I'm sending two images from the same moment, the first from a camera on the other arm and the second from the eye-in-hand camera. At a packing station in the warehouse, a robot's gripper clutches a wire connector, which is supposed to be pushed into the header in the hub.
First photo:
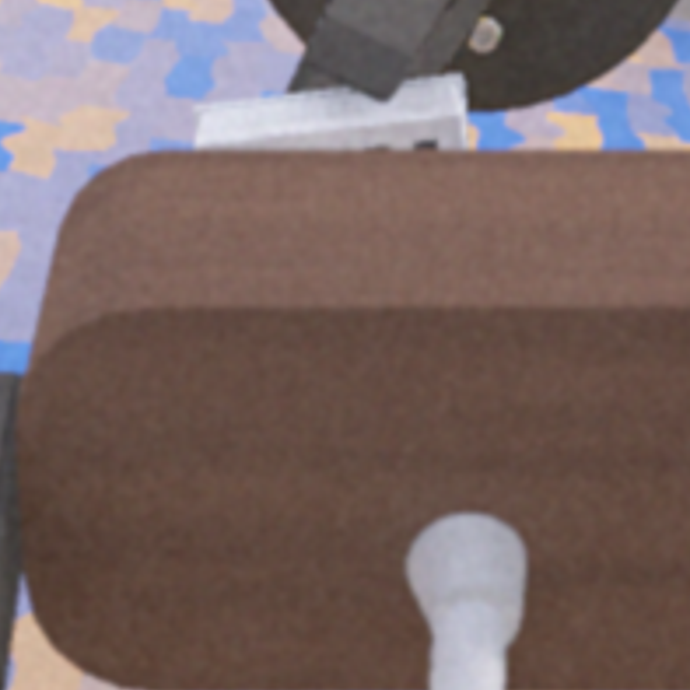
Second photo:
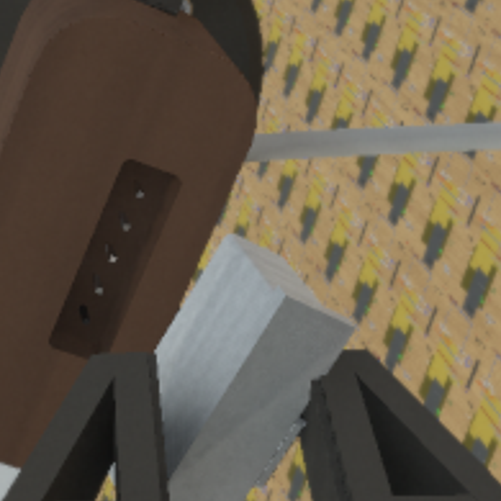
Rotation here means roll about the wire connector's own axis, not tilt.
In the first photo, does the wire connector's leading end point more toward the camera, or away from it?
toward
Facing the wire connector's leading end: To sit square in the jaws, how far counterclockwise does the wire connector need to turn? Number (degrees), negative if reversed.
-31
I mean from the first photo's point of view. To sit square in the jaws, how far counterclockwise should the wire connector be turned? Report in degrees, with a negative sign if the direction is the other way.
-31
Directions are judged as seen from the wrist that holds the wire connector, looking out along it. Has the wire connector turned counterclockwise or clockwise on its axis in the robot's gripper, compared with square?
clockwise
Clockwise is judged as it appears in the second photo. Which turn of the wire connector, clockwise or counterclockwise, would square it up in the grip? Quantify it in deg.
counterclockwise, 31 deg
